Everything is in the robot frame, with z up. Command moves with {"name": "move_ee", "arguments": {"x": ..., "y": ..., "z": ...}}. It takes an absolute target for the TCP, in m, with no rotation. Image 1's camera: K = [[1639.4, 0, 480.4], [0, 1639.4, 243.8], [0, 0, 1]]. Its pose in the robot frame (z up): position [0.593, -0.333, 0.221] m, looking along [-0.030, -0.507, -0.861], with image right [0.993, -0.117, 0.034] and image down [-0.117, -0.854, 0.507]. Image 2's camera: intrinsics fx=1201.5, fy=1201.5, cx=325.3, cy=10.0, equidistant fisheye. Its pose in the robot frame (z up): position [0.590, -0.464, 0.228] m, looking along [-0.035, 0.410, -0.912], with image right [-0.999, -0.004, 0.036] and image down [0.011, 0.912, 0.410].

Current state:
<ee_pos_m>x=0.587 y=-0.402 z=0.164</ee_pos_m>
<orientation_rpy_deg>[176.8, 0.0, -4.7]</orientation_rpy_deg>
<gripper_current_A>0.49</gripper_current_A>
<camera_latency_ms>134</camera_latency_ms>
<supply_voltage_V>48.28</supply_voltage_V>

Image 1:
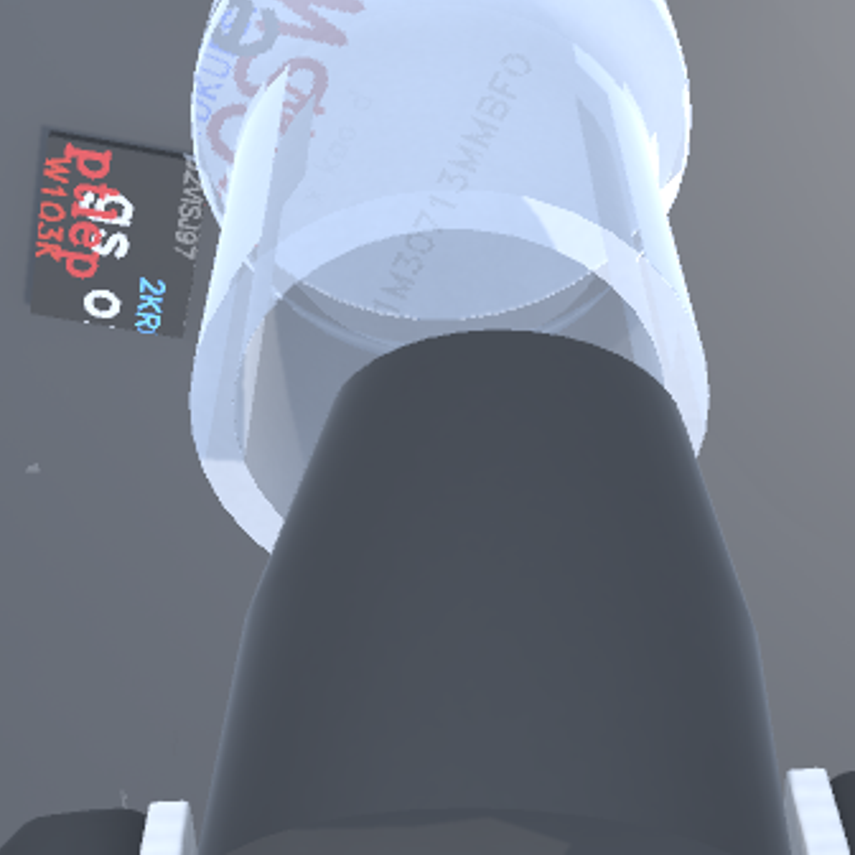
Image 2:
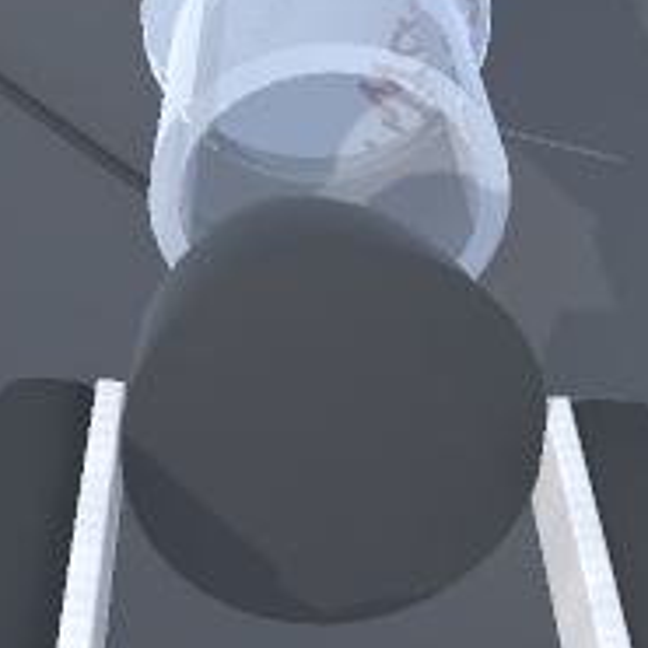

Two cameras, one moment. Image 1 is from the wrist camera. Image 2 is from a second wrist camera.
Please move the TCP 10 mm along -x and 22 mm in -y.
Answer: {"name": "move_ee", "arguments": {"x": 0.577, "y": -0.424, "z": 0.164}}
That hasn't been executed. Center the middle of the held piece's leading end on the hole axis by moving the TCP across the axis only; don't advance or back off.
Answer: {"name": "move_ee", "arguments": {"x": 0.583, "y": -0.407, "z": 0.164}}
